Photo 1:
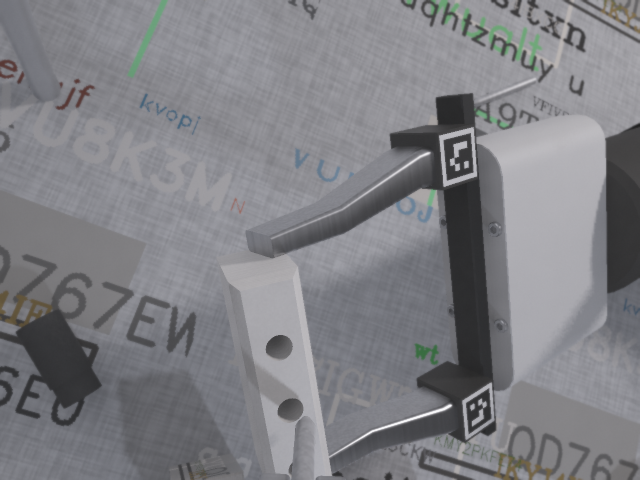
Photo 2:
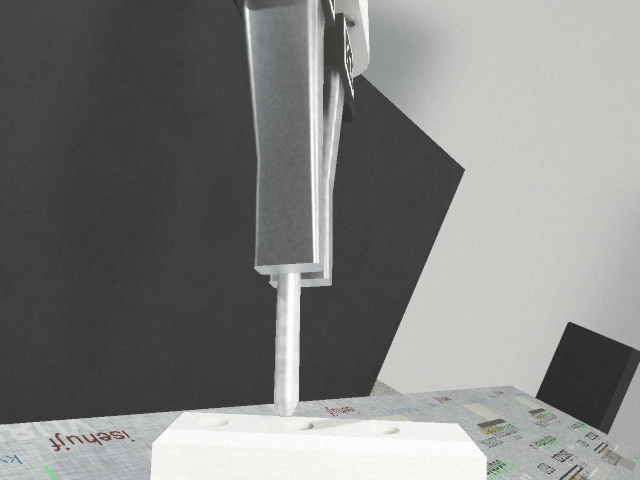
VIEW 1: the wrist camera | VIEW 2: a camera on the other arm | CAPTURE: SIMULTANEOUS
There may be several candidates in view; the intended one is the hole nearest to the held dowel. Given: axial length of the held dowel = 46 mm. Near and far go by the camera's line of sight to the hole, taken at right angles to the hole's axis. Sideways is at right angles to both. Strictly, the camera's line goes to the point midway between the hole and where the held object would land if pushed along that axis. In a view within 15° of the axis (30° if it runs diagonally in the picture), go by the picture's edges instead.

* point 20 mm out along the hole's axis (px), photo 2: [301, 322]
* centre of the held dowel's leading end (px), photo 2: [285, 416]
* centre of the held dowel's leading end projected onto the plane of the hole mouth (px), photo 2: [285, 429]
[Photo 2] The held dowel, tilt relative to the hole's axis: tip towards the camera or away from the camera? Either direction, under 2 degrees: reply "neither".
towards
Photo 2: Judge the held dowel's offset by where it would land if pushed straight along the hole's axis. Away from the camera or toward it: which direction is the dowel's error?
Toward the camera.
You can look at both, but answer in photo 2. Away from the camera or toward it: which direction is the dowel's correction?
Away from the camera.
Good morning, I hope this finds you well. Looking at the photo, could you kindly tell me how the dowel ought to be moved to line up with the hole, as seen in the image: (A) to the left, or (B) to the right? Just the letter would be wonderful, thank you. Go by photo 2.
B
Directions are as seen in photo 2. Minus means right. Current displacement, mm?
2.3 mm
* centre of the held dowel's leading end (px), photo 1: [305, 419]
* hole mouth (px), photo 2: [297, 425]
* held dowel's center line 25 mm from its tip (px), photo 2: [288, 289]
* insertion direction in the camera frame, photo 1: [-0.29, -0.21, 0.93]
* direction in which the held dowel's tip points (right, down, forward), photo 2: [0.00, 0.94, -0.35]
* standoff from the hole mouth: 2.4 mm
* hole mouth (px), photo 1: [290, 410]
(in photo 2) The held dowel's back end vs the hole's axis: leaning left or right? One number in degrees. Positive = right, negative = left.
-1
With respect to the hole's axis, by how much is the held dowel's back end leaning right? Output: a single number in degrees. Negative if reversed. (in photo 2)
-1
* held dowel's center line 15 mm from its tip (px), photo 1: [303, 462]
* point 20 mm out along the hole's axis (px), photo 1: [313, 458]
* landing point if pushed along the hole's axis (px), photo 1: [303, 414]
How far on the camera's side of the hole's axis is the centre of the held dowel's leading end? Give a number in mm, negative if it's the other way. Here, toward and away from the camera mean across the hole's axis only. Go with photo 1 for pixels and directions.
-2.8
